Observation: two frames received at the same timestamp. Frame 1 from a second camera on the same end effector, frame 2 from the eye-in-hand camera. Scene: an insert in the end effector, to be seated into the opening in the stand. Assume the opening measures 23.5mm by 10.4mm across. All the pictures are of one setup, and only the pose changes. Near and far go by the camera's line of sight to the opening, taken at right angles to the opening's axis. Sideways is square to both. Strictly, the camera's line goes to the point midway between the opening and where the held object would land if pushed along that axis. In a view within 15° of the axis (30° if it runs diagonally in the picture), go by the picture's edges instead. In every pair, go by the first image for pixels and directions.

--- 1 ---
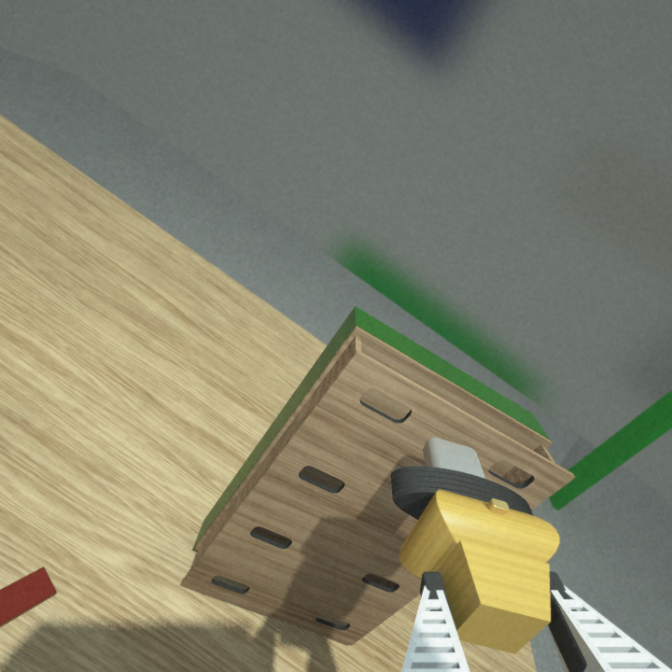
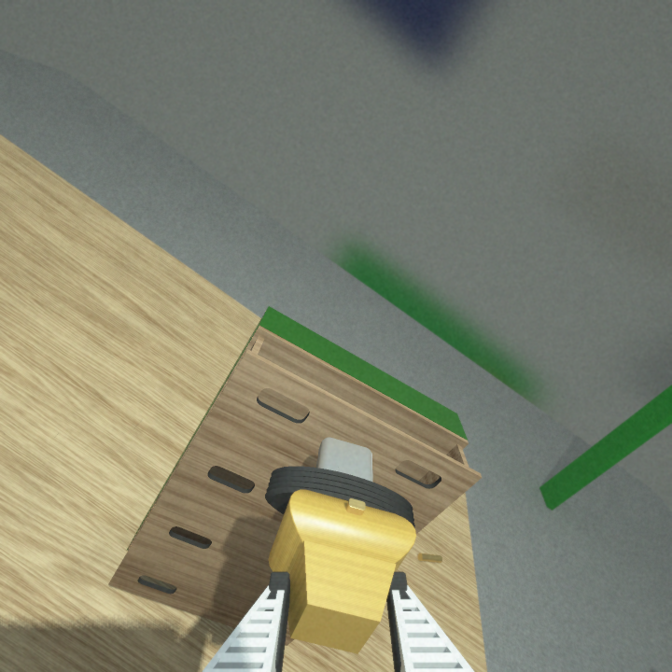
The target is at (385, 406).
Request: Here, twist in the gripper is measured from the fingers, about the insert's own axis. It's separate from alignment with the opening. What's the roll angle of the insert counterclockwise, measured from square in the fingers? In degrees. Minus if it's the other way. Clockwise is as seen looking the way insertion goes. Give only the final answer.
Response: -17
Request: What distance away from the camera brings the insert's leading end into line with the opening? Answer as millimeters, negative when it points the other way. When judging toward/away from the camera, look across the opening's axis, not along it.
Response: -23
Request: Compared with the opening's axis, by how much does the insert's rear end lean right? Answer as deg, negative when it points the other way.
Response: -2
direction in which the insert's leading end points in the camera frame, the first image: [0.06, -0.46, 0.89]
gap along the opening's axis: 9 mm

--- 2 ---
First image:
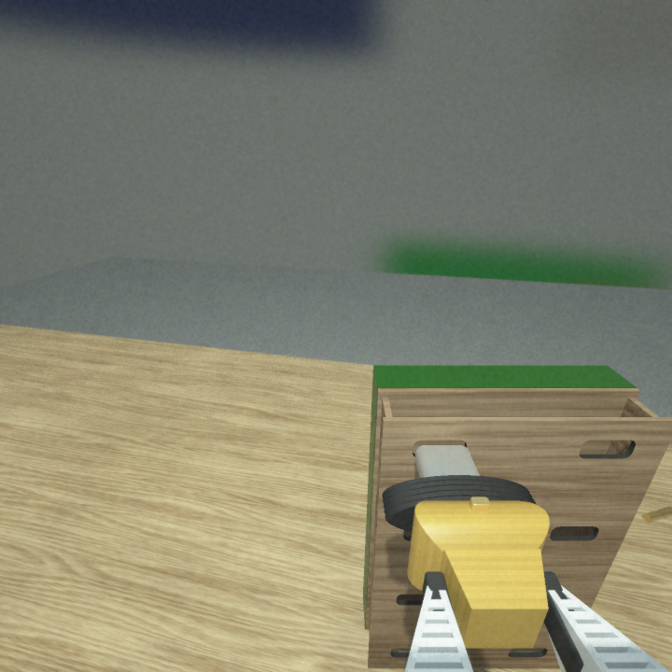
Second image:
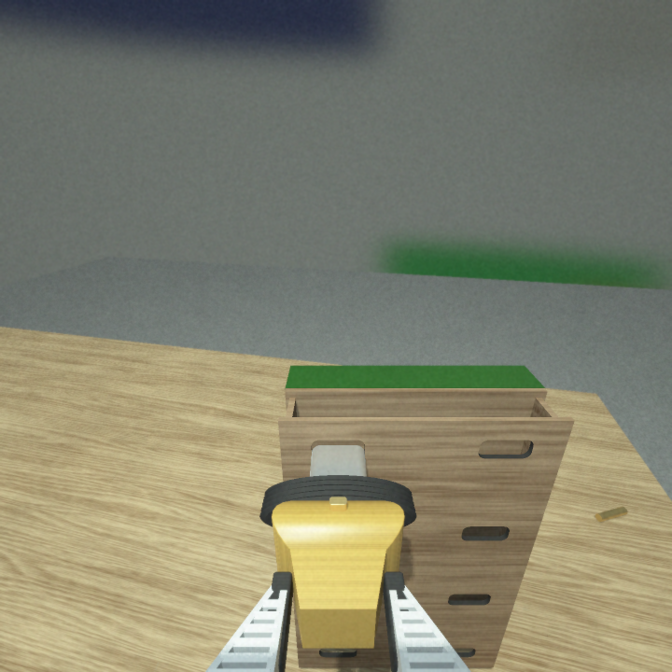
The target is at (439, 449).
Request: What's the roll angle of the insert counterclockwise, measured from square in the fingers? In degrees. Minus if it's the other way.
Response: 0
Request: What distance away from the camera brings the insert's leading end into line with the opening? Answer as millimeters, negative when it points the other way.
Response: 0
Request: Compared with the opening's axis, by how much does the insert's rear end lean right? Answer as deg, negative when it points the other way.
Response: 0
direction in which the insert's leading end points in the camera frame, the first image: [0.00, -0.43, 0.90]
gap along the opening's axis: 3 mm

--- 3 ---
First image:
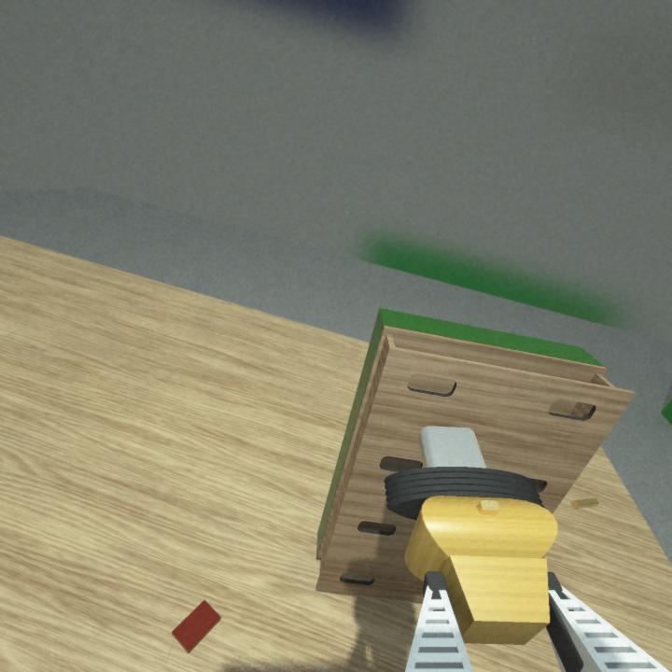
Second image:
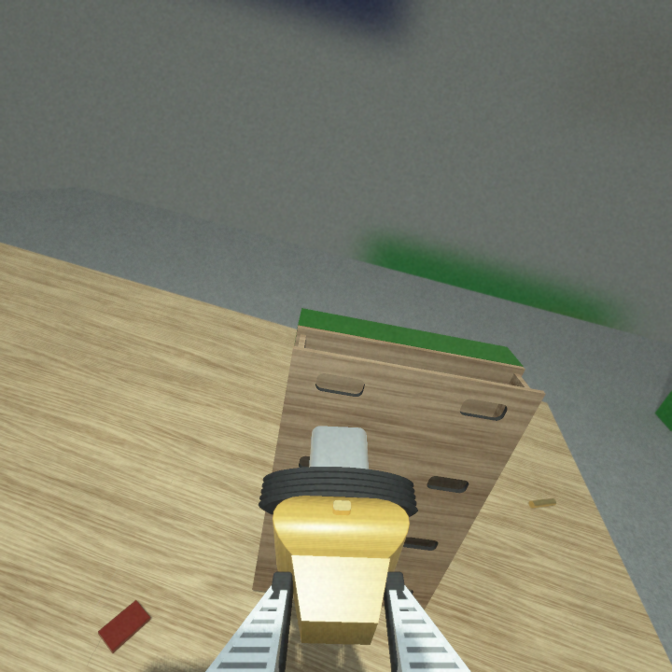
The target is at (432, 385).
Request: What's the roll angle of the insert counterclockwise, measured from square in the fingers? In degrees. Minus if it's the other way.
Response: -4
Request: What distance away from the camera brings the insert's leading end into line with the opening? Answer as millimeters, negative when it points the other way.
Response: -3
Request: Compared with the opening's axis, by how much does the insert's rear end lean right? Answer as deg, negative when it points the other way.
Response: -4
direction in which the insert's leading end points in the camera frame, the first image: [0.01, -0.60, 0.80]
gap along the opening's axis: 31 mm
